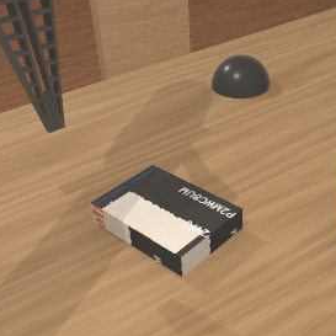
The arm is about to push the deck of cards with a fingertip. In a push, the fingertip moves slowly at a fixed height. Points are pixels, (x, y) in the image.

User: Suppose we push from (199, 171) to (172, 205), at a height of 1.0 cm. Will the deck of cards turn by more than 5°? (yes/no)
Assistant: no
